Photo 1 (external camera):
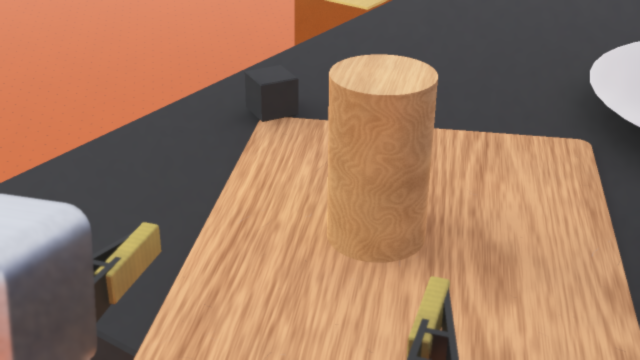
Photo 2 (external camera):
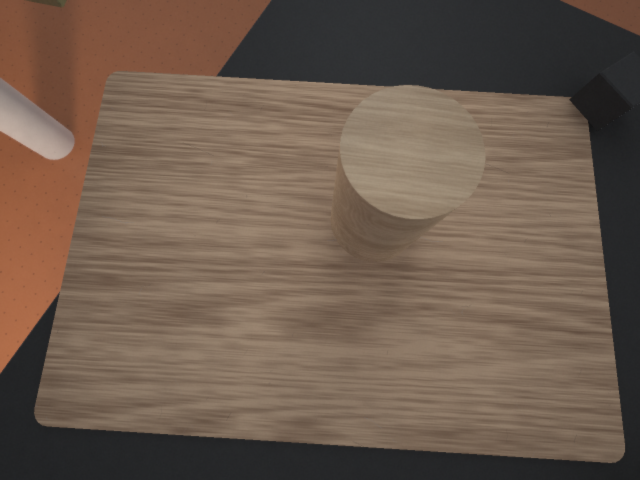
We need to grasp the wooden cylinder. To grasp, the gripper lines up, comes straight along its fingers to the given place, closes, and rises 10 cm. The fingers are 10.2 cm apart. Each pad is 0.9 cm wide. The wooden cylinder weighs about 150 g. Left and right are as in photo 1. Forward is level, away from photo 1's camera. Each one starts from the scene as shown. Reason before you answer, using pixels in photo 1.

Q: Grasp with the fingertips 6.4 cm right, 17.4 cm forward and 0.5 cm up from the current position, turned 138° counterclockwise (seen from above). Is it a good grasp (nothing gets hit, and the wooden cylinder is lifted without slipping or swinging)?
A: Open fingertips: (368, 41) and (480, 104)
Their height above the table: 9.8 cm
Way in: clear.
The fingers overlap it by 0.6 cm from their tips.
They meet a corner or a slope.
That's too steep for friction to hold.
Answer: No

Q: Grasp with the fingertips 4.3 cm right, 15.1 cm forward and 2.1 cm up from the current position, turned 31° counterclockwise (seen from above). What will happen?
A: Open fingertips: (283, 66) and (479, 51)
Their height above the table: 11.3 cm
Way in: clear.
Between the pads: nothing. They close 0.9 cm to the side of it.
Answer: The fingers miss it, and close on air.

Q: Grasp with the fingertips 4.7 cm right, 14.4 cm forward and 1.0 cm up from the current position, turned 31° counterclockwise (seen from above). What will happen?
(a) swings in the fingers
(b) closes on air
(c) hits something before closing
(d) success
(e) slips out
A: Open fingertips: (291, 92) and (486, 76)
Their height above the table: 10.2 cm
Way in: clear.
The fingers overlap it by 0.8 cm from their tips.
They meet a corner or a slope.
That's too steep for friction to hold.
Answer: e
